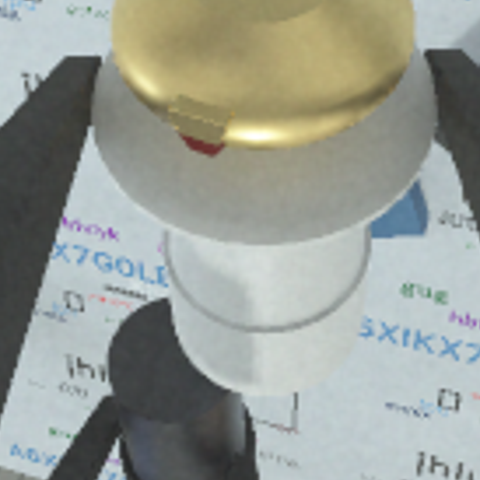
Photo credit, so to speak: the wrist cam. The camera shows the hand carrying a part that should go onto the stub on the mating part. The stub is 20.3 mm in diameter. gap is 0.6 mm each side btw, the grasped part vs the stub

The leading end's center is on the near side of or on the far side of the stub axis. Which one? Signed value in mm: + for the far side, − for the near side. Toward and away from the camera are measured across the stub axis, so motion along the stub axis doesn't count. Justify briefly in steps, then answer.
Leading end at [268, 304], stub at [173, 356]
Gap along the axis ≈ 1.9 mm
Pushed straight on, it lands at [268, 310]
Its miss has a component of 35.6 px to the far side
Scale that way ≈ 6.02 px/mm
Offset = 35.6 / 6.02 = 5.9 mm
So: 5.9
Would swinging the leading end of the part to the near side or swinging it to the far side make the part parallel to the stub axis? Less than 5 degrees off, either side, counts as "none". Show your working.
Leading end at [268, 304]
50 mm back along its center line: [264, 100]
If it were straight, that would be at [264, 100]
The difference has a component of 0.0 px to the near side
At about 6.43 px/mm, that's 0.0 / 6.43 = 0.0 mm
Its back end leans asin(0.0 / 50) = 0° that way
So: none
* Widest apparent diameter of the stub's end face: 136 px
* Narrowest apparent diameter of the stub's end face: 124 px
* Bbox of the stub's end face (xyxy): [106, 296, 240, 423]
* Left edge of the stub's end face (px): [106, 364]
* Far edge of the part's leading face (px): [258, 223]
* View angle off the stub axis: 26 degrees
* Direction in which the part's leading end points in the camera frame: [0.01, 0.70, 0.71]
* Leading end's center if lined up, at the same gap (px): [172, 351]
